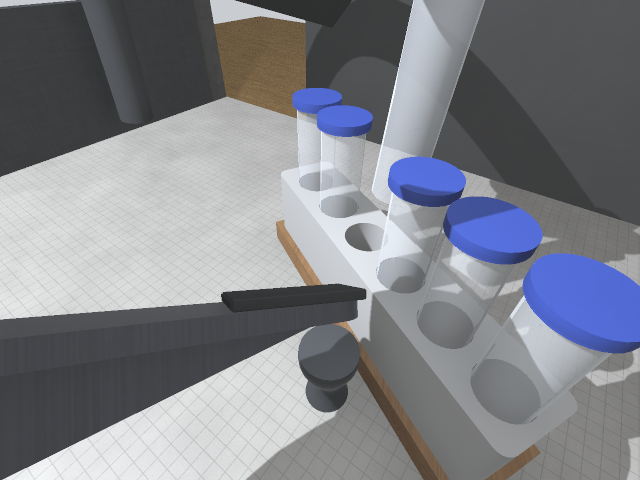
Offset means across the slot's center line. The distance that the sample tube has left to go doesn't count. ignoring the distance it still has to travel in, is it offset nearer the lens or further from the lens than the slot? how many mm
further from the lens, 6.9 mm

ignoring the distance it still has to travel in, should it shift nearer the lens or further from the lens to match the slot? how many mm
nearer the lens, 6.9 mm

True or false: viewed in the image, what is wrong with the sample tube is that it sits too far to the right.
True

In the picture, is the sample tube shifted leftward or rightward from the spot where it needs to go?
It's shifted rightward.

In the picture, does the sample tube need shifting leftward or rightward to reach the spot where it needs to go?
It needs shifting leftward.

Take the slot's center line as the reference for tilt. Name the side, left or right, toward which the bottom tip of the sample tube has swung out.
left
